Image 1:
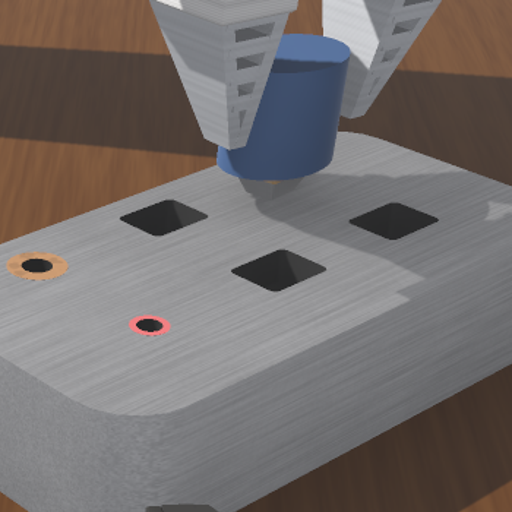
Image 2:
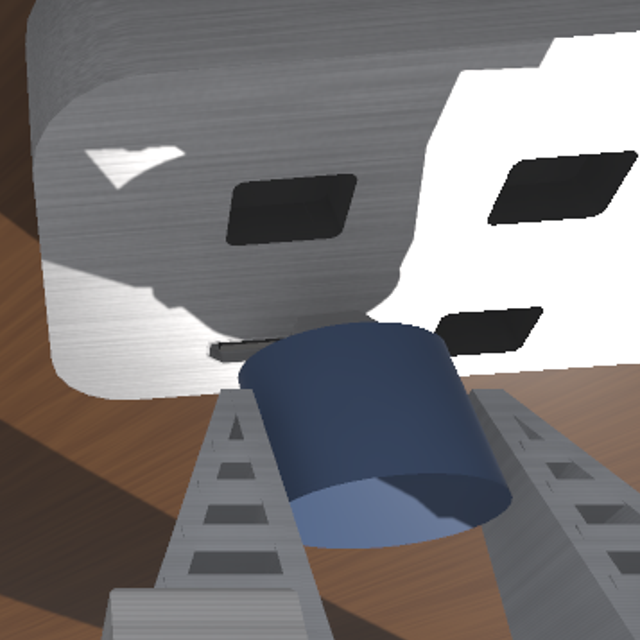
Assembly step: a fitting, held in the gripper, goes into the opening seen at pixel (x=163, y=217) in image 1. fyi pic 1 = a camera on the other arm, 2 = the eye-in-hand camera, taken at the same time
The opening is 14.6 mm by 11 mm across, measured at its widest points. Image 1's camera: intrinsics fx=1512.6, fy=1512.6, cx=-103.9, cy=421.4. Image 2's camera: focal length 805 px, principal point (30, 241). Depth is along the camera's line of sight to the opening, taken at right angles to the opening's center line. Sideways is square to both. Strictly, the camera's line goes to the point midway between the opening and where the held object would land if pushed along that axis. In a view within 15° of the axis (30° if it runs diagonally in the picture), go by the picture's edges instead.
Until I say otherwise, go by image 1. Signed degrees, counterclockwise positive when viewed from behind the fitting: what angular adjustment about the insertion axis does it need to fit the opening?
-7

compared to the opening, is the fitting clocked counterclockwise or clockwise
counterclockwise

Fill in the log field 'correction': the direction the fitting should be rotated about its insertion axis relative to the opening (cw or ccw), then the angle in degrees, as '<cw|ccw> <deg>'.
cw 7

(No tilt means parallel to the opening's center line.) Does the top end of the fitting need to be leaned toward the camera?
Yes

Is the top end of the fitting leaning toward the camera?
No

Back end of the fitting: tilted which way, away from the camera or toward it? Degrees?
Away from the camera, 2°

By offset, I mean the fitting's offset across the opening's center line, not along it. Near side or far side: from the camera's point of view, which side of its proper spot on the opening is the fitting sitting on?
Far side

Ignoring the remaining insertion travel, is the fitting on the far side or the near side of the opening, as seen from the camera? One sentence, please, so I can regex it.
It is on the far side.

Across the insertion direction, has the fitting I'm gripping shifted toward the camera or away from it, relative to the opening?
It has shifted away from the camera.

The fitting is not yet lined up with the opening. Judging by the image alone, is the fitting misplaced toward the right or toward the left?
Toward the right

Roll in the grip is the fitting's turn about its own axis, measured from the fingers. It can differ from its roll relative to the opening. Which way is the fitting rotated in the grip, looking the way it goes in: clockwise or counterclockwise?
counterclockwise

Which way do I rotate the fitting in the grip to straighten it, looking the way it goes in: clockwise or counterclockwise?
clockwise
